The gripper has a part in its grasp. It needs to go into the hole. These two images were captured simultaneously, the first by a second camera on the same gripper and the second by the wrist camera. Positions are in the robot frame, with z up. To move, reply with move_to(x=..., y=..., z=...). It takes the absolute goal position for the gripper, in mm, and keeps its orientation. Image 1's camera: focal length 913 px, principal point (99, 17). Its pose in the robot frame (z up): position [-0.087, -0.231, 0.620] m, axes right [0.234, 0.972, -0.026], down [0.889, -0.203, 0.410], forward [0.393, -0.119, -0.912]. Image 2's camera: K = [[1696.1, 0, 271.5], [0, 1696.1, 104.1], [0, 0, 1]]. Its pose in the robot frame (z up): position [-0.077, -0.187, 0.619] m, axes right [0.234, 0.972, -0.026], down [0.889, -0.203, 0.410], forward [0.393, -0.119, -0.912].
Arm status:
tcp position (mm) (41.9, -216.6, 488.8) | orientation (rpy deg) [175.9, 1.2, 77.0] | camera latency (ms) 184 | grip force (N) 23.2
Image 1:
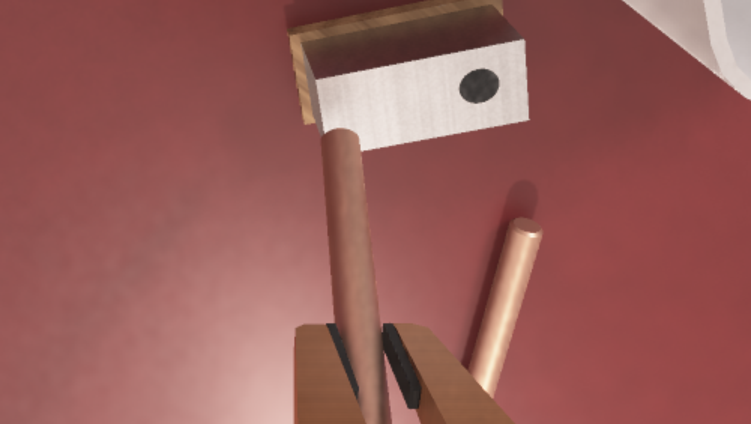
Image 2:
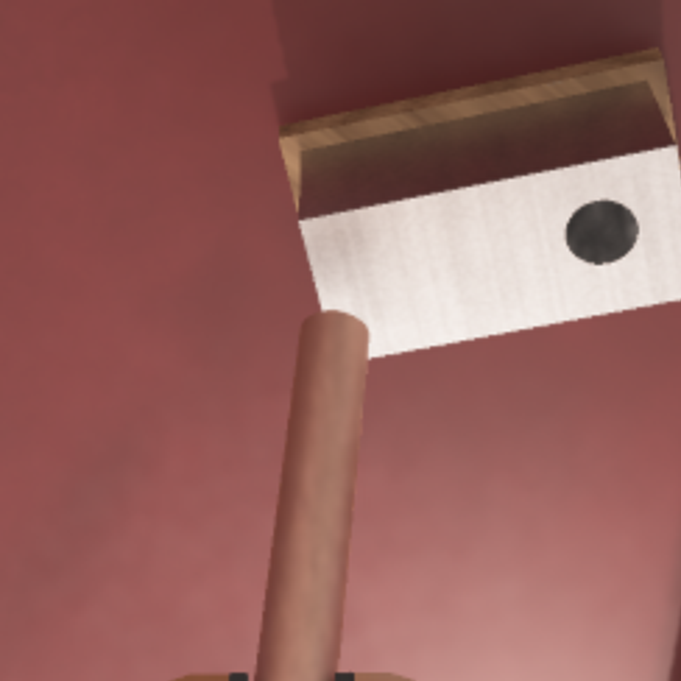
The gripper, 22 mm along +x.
move_to(x=63.9, y=-216.6, z=488.8)
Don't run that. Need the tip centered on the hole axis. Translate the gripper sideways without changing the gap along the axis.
move_to(x=41.1, y=-183.1, z=488.8)
